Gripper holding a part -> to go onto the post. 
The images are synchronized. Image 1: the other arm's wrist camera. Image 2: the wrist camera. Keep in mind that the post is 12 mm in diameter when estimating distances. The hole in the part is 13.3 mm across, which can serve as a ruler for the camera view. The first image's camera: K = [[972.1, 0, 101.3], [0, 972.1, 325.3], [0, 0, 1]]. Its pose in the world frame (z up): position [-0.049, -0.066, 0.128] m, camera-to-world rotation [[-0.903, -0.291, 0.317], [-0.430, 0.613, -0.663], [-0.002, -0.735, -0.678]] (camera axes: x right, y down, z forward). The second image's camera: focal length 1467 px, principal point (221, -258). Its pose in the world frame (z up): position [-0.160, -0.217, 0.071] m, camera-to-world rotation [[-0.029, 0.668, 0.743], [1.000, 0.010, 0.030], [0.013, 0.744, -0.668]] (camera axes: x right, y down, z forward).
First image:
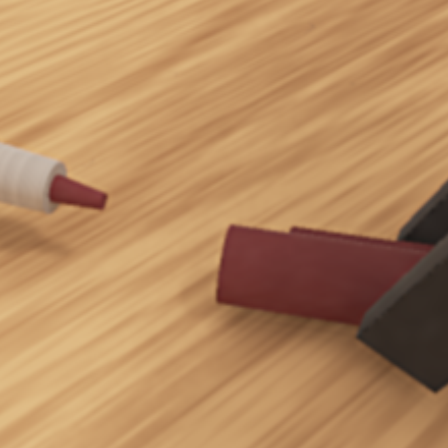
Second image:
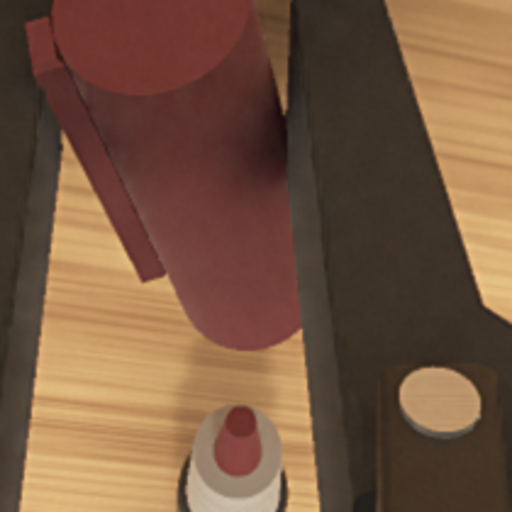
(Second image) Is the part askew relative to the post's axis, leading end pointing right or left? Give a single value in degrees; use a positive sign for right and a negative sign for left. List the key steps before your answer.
Leading end at (250, 276)
50 mm back along its center line: (165, 42)
If it were straight, that would be at (277, 29)
The difference has a component of 109.6 px left
At about 12.41 px/mm, that's 109.6 / 12.41 = 8.8 mm
Its tail end leans asin(8.8 / 50) = 10° that way, so its leading end points right
=> 10
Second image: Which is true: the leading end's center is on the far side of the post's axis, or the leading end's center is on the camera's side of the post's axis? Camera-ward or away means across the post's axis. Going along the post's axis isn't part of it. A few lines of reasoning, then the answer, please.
The second image: leading end at (250, 276), post at (241, 421)
The first image: leading end at (223, 263), post at (103, 201)
Let g be the gap along the axis, d the offset away from the second image's camera, and s the offset to the right in the second image
s ≈ -0.8 mm
In the second image it looks 14.0 mm out along the axis: 0.3 g + 0.95 d + 0.01 s = 14.0
In the first image it looks 25.5 mm out along the axis: 0.94 g + 0.18 d - 0.3 s = 25.5
Solving: g = 25.6 mm, d = 6.7 mm
=> far side
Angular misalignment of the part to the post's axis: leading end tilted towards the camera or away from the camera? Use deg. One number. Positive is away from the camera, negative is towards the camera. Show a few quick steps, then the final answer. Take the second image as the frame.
Leading end at (250, 276)
50 mm back along its center line: (165, 42)
If it were straight, that would be at (277, 29)
The difference has a component of 21.9 px towards the camera
At about 10.89 px/mm, that's 21.9 / 10.89 = 2.0 mm
Its tail end leans asin(2.0 / 50) = 2° that way, so its leading end points away from the camera
=> 2
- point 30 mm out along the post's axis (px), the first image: (248, 241)
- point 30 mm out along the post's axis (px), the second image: (252, 325)
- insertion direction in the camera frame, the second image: [-0.03, 0.67, 0.74]
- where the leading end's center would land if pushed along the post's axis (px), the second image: (241, 362)
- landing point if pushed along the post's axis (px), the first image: (103, 229)
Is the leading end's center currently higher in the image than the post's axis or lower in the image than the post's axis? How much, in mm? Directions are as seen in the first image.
5.3 mm lower
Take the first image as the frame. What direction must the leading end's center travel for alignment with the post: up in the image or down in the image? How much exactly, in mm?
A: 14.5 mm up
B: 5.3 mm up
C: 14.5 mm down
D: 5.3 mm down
B
